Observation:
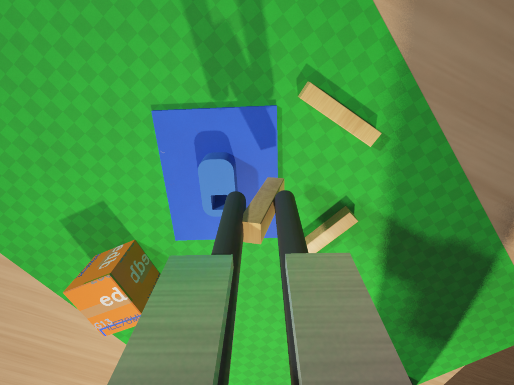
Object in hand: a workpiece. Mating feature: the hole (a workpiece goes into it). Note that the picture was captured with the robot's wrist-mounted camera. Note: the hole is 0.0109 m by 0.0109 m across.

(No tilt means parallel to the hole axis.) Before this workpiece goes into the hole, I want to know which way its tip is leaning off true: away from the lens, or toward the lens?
Toward the lens

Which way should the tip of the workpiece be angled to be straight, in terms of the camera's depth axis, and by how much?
Away from the camera, 2°

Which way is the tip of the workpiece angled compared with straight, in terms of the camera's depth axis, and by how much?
Toward the camera, 2°

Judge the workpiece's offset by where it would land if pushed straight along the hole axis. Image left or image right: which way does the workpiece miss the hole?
Image right

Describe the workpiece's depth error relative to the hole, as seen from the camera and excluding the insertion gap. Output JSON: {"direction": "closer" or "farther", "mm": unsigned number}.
{"direction": "closer", "mm": 20.2}

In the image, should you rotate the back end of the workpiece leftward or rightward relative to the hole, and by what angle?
Rightward, 15°

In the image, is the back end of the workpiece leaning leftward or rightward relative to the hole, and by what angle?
Leftward, 15°
